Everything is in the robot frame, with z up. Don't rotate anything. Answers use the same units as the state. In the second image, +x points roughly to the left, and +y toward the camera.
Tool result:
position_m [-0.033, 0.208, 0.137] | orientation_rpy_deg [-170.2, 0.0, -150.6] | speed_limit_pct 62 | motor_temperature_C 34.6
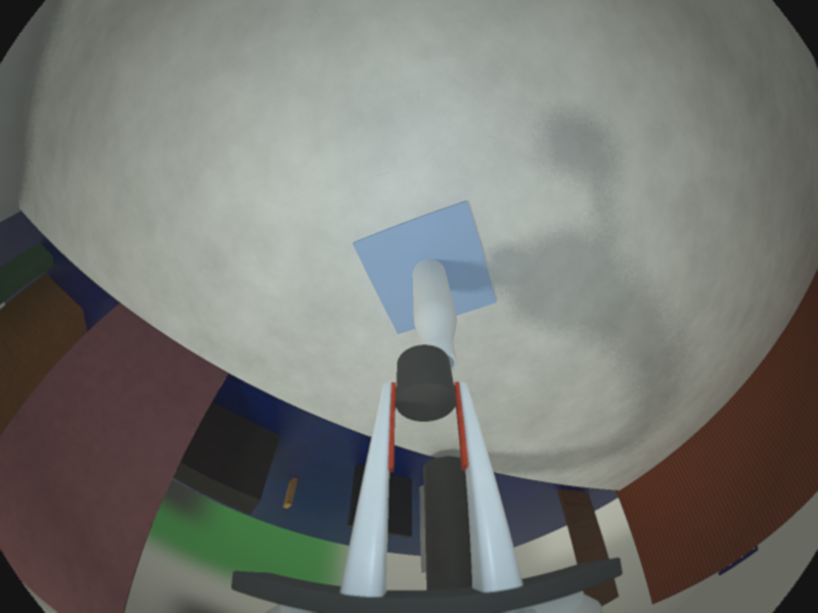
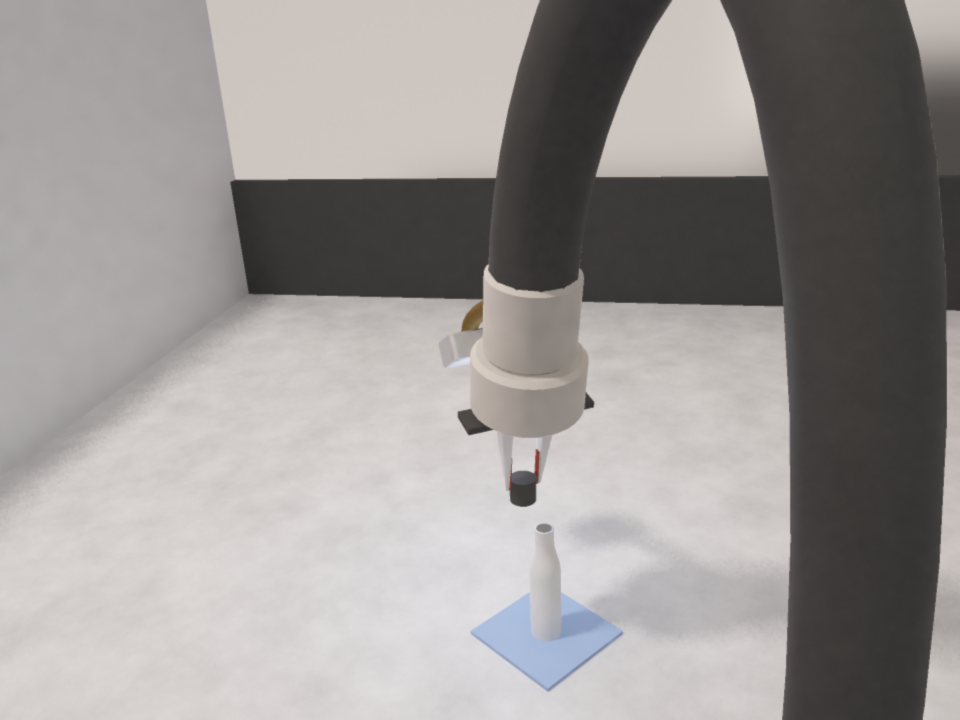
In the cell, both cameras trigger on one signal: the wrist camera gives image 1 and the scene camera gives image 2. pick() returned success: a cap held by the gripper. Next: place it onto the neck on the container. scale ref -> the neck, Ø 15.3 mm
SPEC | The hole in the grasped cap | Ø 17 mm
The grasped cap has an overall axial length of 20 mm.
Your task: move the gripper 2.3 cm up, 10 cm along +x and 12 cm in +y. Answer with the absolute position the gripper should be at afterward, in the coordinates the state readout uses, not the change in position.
[0.067, 0.328, 0.160]
